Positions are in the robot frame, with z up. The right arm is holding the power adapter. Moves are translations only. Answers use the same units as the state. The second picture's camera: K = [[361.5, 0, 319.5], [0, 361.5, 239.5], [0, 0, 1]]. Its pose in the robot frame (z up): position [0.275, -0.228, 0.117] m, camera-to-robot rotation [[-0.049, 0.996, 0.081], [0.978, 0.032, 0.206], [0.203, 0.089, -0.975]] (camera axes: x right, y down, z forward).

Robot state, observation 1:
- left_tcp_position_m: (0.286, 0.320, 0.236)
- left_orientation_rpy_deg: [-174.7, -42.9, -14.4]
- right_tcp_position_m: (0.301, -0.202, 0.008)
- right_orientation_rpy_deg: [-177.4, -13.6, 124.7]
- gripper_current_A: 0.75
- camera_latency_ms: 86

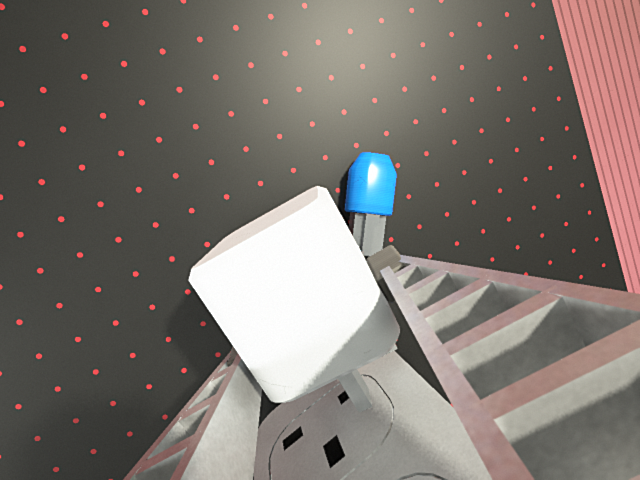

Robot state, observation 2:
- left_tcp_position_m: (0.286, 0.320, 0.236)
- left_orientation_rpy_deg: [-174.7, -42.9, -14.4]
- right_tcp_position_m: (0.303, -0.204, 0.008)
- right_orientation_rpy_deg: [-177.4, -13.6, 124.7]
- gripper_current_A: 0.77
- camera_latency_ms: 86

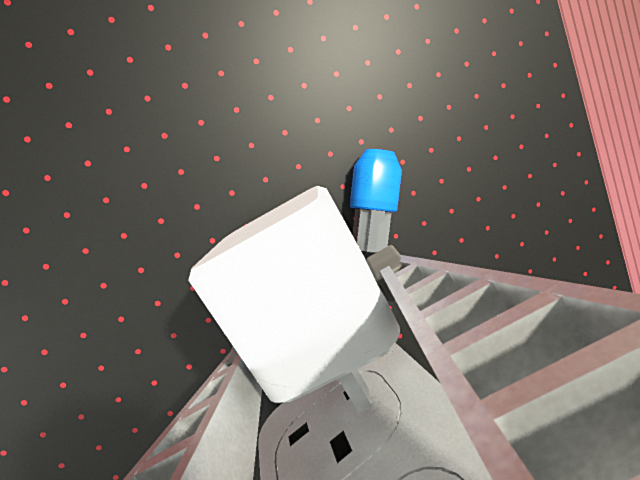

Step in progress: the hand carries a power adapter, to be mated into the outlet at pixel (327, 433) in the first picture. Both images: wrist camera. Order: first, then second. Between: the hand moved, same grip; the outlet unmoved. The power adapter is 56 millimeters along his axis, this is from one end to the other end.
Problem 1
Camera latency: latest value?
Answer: 86 ms
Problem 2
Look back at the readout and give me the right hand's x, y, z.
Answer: (0.303, -0.204, 0.008)
